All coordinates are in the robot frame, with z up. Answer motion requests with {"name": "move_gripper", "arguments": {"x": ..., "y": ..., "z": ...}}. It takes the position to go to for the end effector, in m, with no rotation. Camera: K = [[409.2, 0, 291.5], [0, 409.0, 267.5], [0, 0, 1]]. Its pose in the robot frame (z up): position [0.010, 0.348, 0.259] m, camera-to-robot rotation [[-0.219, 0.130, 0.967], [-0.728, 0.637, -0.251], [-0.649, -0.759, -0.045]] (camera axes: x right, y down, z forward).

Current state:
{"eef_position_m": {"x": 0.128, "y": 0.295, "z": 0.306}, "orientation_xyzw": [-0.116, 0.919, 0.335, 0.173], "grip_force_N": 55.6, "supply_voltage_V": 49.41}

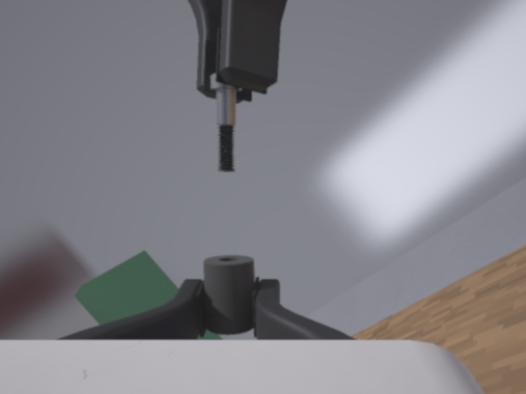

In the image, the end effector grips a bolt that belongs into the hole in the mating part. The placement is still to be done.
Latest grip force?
55.6 N

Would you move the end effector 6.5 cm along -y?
{"name": "move_gripper", "arguments": {"x": 0.128, "y": 0.230, "z": 0.306}}
